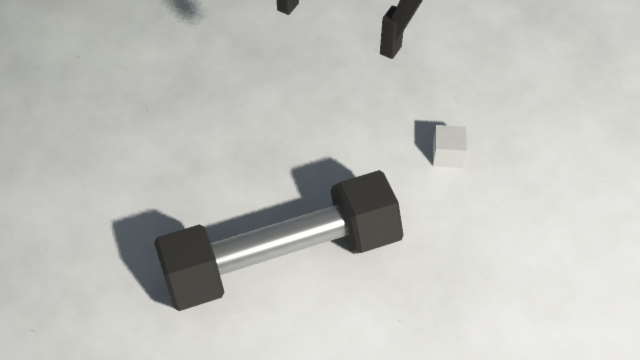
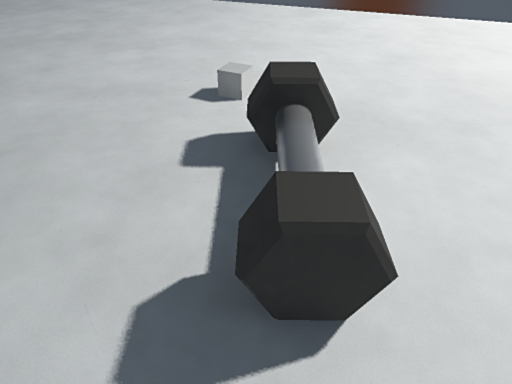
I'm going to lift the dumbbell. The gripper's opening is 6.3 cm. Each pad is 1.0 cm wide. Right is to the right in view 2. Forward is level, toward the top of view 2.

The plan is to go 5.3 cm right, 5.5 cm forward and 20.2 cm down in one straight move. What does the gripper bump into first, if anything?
The dumbbell
